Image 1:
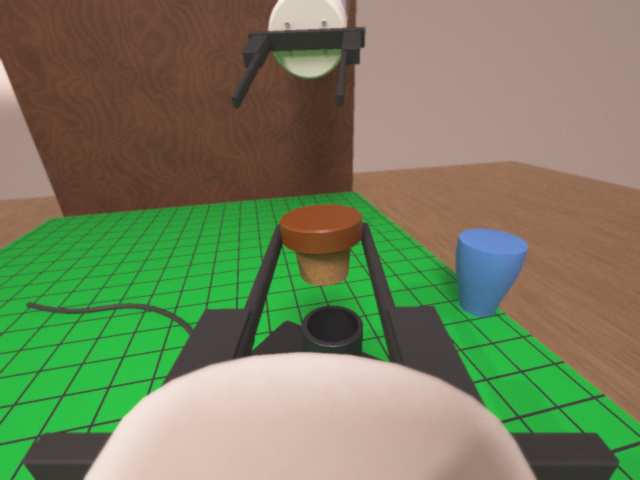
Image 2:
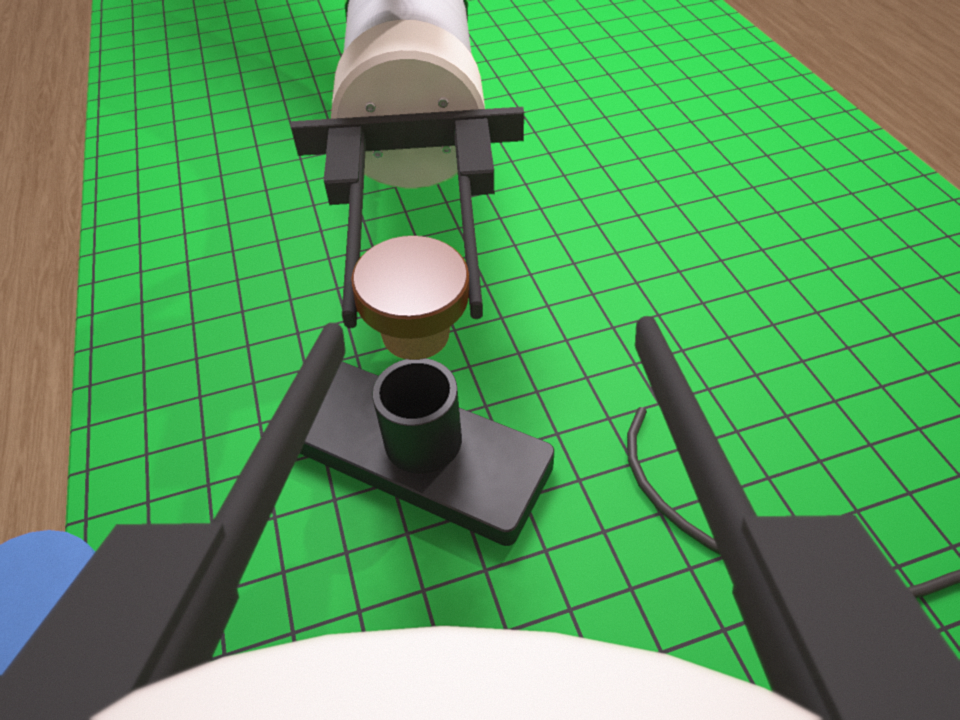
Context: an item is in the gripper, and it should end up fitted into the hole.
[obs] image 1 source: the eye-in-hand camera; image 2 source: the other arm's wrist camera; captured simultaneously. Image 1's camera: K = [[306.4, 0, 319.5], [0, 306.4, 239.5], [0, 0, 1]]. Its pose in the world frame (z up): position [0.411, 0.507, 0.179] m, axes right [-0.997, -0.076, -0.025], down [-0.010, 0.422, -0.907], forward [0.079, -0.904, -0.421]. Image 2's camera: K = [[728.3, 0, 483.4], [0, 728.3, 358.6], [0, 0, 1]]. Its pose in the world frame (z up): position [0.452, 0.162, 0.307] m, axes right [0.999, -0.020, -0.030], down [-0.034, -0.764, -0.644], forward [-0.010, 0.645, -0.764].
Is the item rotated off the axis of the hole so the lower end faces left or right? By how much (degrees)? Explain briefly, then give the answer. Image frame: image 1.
Lower end at [324, 272]
30 mm back along its center line: [321, 222]
If it were straight, that would be at [323, 223]
The difference has a component of 2.3 px left
At about 1.91 px/mm, that's 2.3 / 1.91 = 1.2 mm
Its back end leans asin(1.2 / 30) = 2° that way, so its lower end points right
Answer: 2° right
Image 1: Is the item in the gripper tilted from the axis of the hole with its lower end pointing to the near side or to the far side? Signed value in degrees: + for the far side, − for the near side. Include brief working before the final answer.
Lower end at [324, 272]
30 mm back along its center line: [321, 222]
If it were straight, that would be at [323, 223]
The difference has a component of 0.6 px to the far side
At about 0.71 px/mm, that's 0.6 / 0.71 = 0.8 mm
Its back end leans asin(0.8 / 30) = 2° that way, so its lower end points to the near side
Answer: -2
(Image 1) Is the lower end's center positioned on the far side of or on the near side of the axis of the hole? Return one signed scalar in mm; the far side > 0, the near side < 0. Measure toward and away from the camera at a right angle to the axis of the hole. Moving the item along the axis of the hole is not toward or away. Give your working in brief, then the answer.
Image 1: lower end at [324, 272], hole at [332, 323]
Image 2: lower end at [415, 334], hole at [414, 390]
Let g be the gap along the axis, d the offset away from image 1's camera, and s the offset to the right in image 1
s ≈ -4.1 mm
In image 1 it looks 27.5 mm out along the axis: 0.76 g + 0.65 d + 0.01 s = 27.5
In image 2 it looks 22.2 mm out along the axis: 0.62 g - 0.78 d + 0.09 s = 22.2
Solving: g = 36.3 mm, d = -0.1 mm
Answer: -0.1
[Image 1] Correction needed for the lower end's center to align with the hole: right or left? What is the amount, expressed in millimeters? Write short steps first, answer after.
Lower end at [324, 272], hole at [332, 323]
Gap along the axis ≈ 36.2 mm
Pushed straight in, it lands at [325, 323]
Its miss has a component of 6.8 px left
Scale that way ≈ 1.63 px/mm
Offset = 6.8 / 1.63 = 4.2 mm
Answer: 4.2 mm right
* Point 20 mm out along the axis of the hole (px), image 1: [332, 296]
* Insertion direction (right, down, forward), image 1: [0.02, 0.91, 0.42]
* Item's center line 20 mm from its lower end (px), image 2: [412, 299]
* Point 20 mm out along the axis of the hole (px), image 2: [409, 360]
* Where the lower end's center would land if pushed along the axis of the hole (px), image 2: [424, 389]
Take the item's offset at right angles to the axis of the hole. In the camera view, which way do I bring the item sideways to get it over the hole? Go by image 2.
To the left
